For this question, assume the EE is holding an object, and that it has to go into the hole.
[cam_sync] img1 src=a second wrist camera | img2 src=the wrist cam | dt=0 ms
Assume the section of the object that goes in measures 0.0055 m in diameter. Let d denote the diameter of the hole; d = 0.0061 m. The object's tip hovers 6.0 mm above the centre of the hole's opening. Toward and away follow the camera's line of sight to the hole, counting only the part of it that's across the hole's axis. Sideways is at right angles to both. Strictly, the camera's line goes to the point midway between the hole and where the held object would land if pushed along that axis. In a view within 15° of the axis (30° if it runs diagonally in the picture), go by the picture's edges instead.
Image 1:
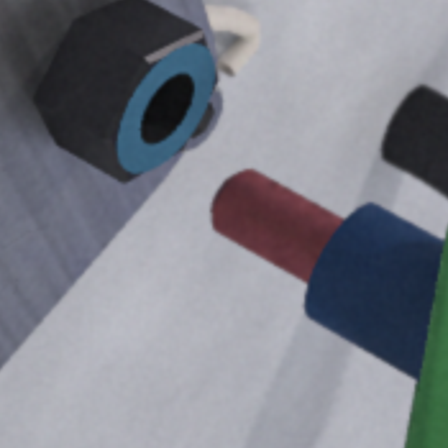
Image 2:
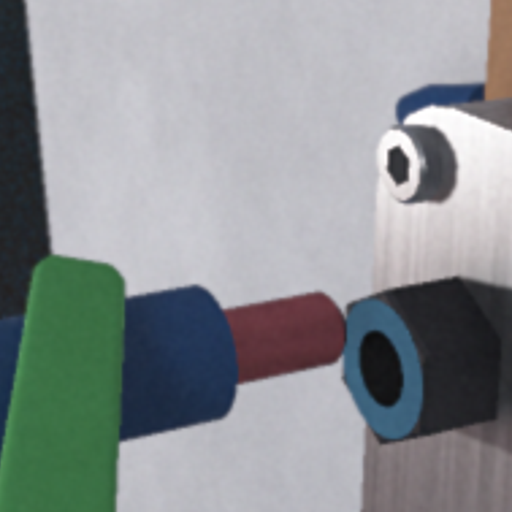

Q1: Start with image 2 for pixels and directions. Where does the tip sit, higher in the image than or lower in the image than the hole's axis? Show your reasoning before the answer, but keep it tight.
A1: Tip at (333,326), hole at (381,368)
Gap along the axis ≈ 6.0 mm
Pushed straight in, it lands at (398,313)
Its miss has a component of 50.7 px up in the image
Scale that way ≈ 13.23 px/mm
Offset = 50.7 / 13.23 = 3.8 mm
So: higher
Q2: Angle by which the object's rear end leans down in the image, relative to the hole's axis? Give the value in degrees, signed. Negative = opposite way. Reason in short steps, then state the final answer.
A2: Tip at (333,326)
10 mm back along its center line: (216,349)
If it were straight, that would be at (216,348)
The difference has a component of 0.7 px down in the image
At about 14.19 px/mm, that's 0.7 / 14.19 = 0.0 mm
Its rear end leans asin(0.0 / 10) = 0° that way
So: 0
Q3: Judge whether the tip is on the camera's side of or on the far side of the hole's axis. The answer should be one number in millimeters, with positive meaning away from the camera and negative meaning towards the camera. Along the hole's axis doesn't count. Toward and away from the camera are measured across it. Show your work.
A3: Image 2: tip at (333,326), hole at (381,368)
Image 1: tip at (227,195), hole at (167,108)
Let g be the gap along the axis, d the offset away from image 2's camera, and s the offset downward in image 2
s ≈ -3.8 mm
In image 2 it looks 2.8 mm out along the axis: 0.84 g + 0.54 d + 0.01 s = 2.8
In image 1 it looks 3.6 mm across the axis (down is positive): -0.99 d + 0.11 s = 3.6
Solving: g = 6.0 mm, d = -4.1 mm
So: -4.1
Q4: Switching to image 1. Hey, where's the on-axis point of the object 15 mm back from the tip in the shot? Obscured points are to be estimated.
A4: (388,285)
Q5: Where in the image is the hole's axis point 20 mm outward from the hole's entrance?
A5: (384,228)
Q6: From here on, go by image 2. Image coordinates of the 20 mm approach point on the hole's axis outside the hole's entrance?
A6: (154,417)
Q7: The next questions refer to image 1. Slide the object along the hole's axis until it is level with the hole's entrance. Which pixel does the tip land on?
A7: (166,161)
